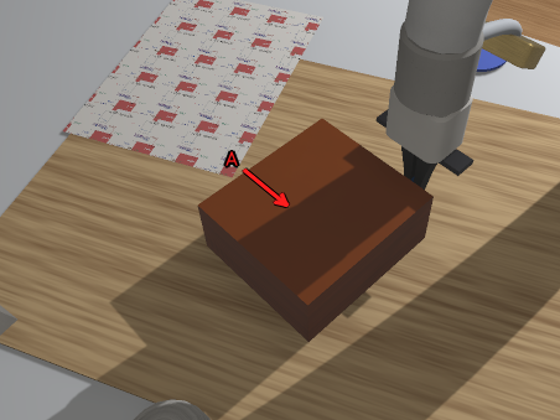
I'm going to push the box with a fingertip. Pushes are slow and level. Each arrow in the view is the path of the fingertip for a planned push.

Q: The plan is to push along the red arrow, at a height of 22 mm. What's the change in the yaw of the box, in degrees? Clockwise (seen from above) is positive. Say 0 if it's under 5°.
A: 0
